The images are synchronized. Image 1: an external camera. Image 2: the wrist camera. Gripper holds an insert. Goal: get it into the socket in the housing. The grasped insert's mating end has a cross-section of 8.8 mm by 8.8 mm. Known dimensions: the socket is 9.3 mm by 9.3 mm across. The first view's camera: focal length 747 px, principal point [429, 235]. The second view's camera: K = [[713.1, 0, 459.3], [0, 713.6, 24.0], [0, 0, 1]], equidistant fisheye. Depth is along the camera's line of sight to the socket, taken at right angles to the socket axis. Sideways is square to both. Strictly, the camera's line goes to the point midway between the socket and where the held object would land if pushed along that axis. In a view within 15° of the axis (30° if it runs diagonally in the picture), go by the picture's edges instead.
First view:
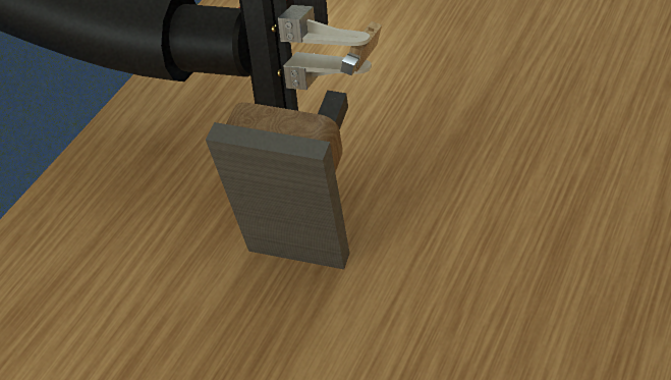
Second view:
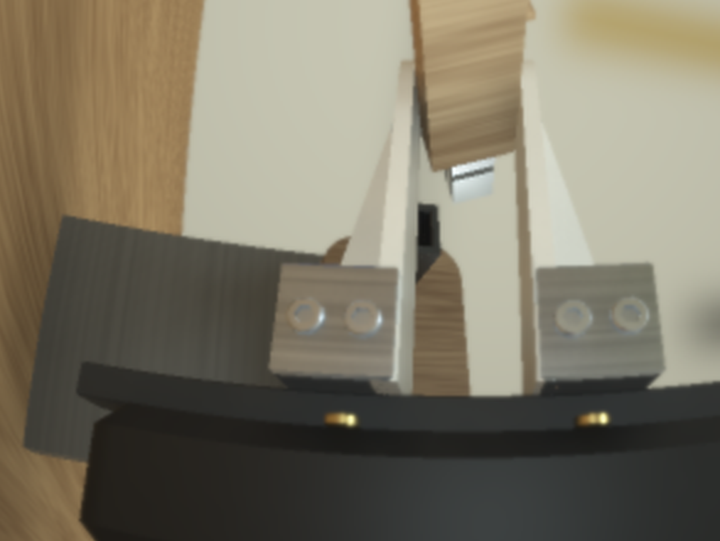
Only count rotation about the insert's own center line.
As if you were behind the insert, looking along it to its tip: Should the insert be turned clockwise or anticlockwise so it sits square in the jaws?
clockwise
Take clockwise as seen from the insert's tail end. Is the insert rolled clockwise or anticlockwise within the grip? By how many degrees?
anticlockwise, 16°
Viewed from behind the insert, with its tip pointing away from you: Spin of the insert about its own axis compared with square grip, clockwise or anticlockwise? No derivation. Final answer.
anticlockwise
